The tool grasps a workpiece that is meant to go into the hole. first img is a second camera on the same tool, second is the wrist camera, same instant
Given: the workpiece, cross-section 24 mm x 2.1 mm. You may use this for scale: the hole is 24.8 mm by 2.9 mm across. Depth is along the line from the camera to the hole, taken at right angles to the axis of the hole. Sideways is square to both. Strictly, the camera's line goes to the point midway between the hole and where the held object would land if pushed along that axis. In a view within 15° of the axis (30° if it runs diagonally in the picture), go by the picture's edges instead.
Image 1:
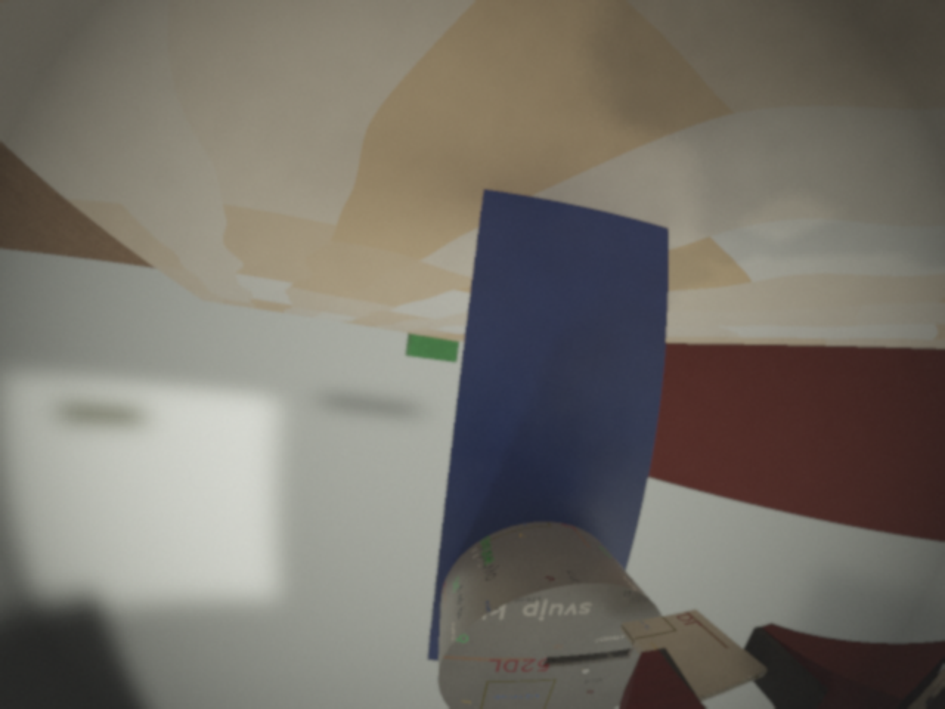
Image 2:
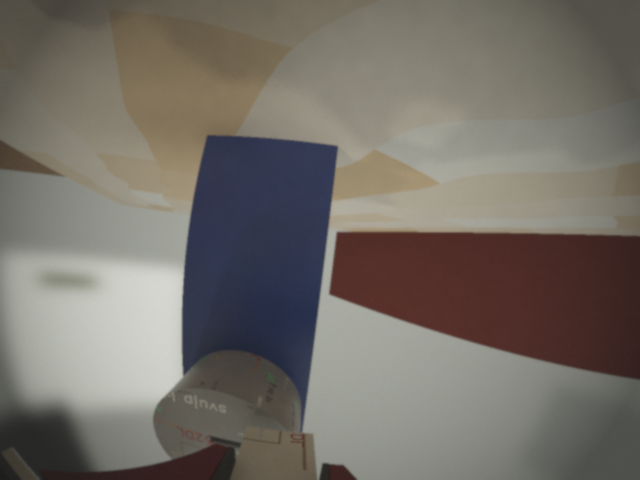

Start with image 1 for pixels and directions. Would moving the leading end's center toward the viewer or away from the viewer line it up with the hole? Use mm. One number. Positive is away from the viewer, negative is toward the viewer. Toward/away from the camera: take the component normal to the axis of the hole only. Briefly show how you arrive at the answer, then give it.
Image 1: leading end at (659,619), hole at (589,658)
Image 2: leading end at (279,432), hole at (239,445)
Let g be the gap along the axis, d the offset away from image 1's camera, and s the offset to the right in image 1
s ≈ 21.2 mm
In image 1 it looks -0.5 mm out along the axis: 0.76 g + 0.65 d - 0.08 s = -0.5
In image 2 it looks 12.3 mm across the axis (right is positive): 0.78 d + 0.63 s = 12.3
Solving: g = 2.7 mm, d = -1.4 mm
Answer: +1.4

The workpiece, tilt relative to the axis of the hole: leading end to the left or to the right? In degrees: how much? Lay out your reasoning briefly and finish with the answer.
Leading end at (659,619)
30 mm back along its center line: (723,684)
If it were straight, that would be at (719,688)
The difference has a component of 5.0 px to the right
At about 4.88 px/mm, that's 5.0 / 4.88 = 1.0 mm
Its back end leans asin(1.0 / 30) = 2° that way, so its leading end points to the left
Answer: left, 2 degrees
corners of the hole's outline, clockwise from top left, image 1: (547,658), (631,649), (628,656), (544,665)
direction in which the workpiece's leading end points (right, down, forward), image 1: [-0.07, 0.07, 1.00]
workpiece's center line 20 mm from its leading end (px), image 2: (275,470)
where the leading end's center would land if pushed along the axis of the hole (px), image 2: (280,427)
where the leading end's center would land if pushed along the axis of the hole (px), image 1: (655,613)

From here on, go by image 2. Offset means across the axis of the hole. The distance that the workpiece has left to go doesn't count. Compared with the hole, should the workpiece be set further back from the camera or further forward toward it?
Further back

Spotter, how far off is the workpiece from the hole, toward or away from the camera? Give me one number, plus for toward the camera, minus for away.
+16.3 mm
